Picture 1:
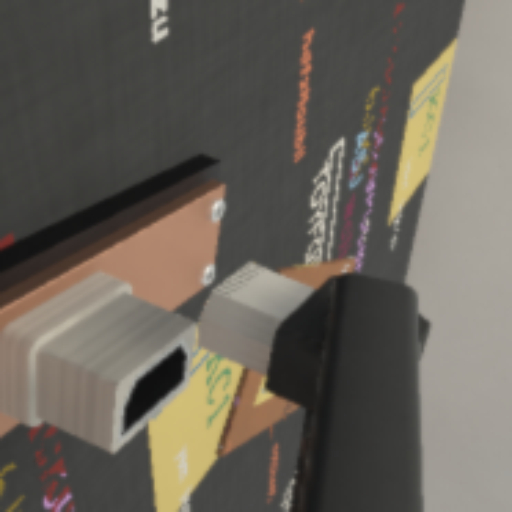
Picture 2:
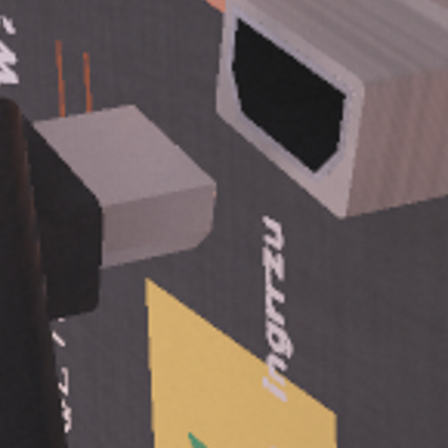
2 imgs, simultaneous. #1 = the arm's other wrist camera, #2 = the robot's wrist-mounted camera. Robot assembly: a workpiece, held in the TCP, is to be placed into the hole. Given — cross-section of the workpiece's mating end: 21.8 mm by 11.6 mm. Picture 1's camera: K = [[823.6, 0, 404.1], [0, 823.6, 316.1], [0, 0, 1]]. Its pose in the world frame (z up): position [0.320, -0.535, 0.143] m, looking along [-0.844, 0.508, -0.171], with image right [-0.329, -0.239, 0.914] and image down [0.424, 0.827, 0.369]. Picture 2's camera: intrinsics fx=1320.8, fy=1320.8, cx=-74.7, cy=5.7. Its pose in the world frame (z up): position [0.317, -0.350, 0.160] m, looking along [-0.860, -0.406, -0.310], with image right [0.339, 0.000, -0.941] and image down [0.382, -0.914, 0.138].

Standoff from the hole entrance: 6 mm
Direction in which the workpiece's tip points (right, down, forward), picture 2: [0.94, -0.14, 0.31]
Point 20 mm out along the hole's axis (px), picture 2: (134, 126)
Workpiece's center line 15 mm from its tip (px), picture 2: (68, 200)
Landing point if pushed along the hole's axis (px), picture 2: (212, 171)
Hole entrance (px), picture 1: (156, 385)
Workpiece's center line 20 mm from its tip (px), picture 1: (312, 335)
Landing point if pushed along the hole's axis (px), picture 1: (200, 288)
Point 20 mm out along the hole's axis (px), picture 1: (241, 422)
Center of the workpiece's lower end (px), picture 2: (170, 179)
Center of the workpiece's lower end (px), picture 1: (226, 299)
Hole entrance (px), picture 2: (282, 98)

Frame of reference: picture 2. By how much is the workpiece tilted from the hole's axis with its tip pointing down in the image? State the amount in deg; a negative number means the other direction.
0
